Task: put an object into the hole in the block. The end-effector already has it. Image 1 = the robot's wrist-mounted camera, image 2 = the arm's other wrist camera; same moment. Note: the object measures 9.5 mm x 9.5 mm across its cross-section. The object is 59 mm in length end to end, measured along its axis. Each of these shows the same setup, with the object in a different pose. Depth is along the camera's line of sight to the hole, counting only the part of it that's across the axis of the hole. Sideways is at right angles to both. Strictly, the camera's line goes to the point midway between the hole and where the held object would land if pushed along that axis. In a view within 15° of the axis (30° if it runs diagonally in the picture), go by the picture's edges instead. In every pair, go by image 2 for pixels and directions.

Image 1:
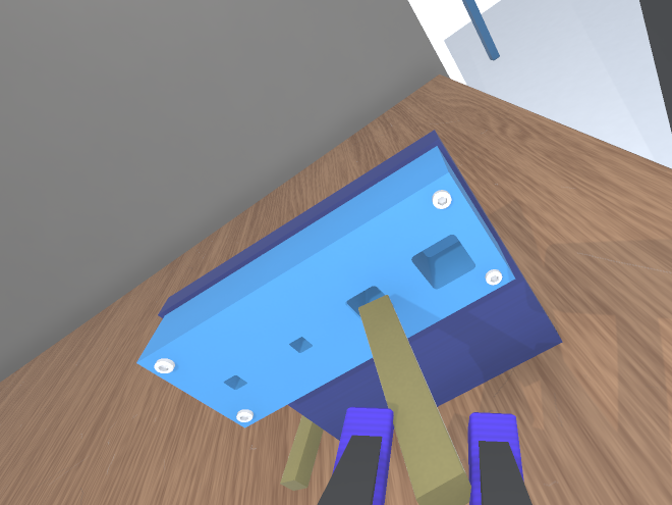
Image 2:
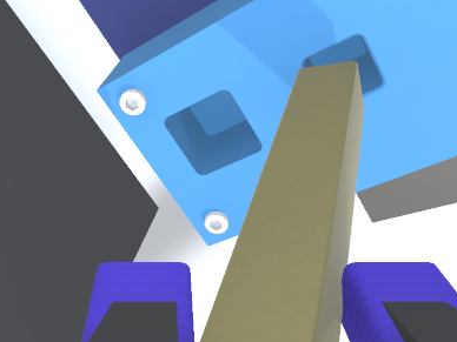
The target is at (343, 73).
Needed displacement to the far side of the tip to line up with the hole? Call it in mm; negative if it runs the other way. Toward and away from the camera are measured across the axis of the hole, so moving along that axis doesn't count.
-0.1
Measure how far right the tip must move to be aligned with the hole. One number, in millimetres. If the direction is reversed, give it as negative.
+2.6
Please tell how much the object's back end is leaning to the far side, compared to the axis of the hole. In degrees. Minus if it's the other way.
+1

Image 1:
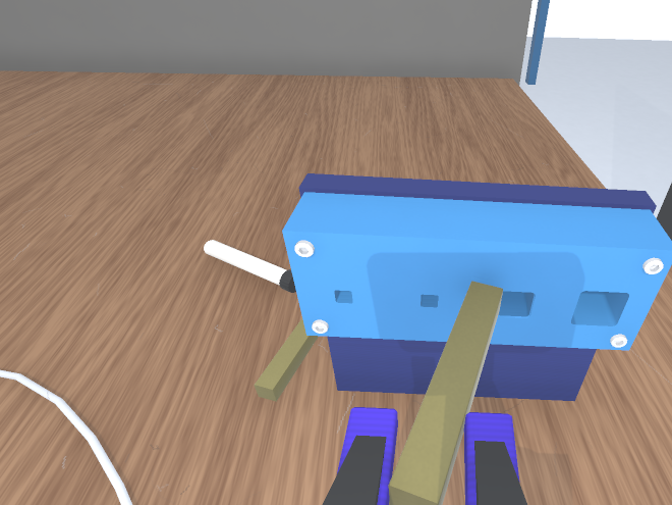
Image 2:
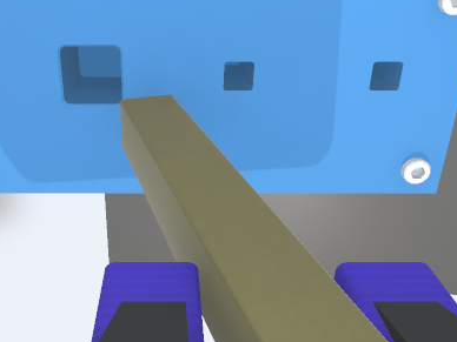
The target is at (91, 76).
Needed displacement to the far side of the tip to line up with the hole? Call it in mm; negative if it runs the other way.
-3.8
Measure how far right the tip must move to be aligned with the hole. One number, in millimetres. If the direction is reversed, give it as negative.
-11.9

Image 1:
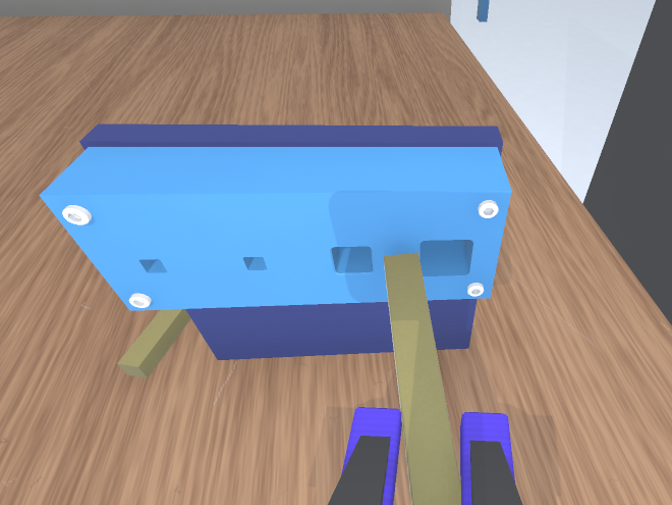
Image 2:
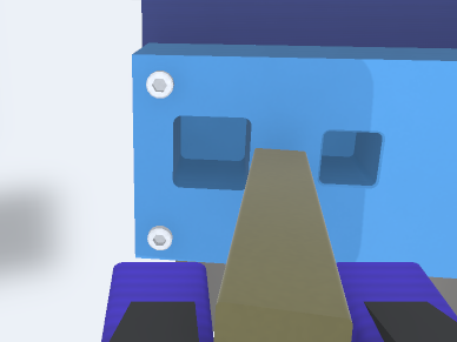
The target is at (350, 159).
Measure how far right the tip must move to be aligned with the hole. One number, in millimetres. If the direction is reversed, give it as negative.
+13.2
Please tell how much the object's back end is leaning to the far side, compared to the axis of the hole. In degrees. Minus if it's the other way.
-9

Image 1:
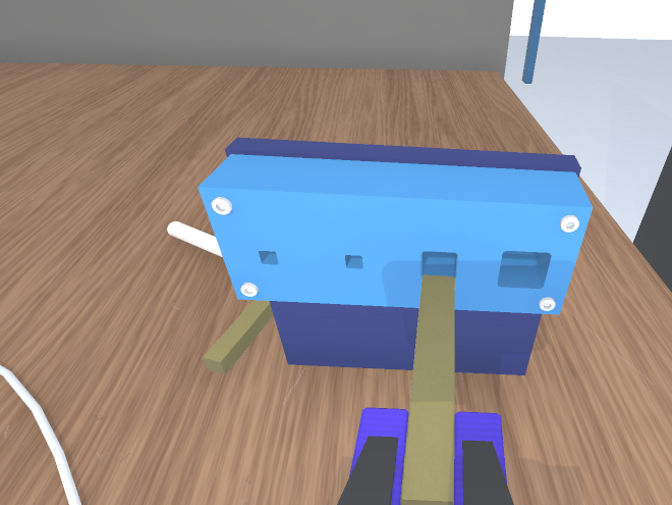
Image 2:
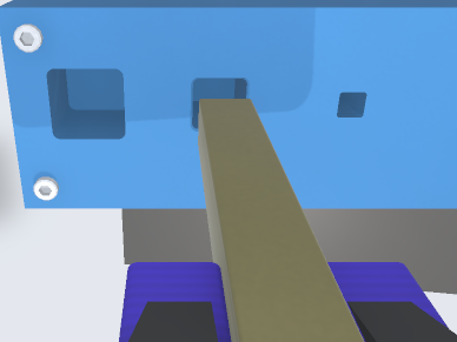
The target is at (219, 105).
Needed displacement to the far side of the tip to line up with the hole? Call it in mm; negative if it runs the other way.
0.0
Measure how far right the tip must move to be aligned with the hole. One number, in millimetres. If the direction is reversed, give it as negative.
0.0
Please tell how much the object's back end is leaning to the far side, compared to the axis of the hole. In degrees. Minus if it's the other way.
0
